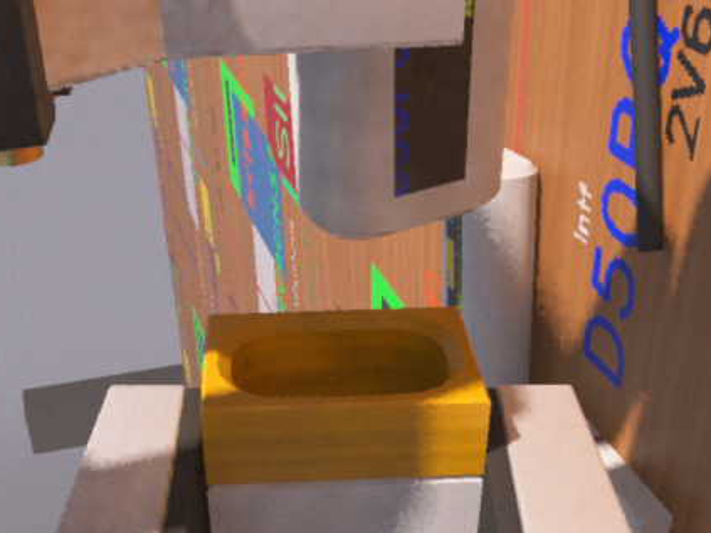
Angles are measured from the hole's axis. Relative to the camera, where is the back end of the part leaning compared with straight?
Toward the camera

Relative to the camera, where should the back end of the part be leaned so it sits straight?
Away from the camera

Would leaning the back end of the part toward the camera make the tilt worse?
Yes

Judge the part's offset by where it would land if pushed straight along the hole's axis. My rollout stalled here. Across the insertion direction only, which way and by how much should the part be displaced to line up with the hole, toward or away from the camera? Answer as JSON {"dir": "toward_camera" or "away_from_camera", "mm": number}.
{"dir": "toward_camera", "mm": 15}

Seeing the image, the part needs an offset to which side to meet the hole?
The left

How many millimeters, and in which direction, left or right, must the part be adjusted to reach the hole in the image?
6 mm, left

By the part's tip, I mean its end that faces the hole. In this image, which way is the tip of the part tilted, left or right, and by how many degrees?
Right, 2 degrees

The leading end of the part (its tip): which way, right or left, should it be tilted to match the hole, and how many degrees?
Left, 2°

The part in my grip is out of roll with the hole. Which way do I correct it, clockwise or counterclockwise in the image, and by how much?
Clockwise, by 20°.
